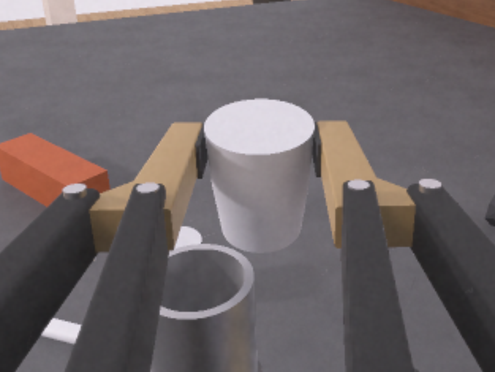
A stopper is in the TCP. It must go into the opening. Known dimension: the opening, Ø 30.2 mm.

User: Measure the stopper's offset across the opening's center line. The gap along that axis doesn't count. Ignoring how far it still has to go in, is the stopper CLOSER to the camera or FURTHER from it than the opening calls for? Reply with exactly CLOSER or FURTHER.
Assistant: FURTHER
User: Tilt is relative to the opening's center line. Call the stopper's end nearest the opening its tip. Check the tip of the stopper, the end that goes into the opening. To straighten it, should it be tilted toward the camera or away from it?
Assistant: Toward the camera
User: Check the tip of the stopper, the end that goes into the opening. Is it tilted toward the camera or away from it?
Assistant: Away from it
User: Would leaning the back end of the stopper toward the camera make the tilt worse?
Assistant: Yes
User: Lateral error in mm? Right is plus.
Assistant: 21 mm
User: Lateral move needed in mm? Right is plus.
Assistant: -21 mm
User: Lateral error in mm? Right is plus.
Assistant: 21 mm
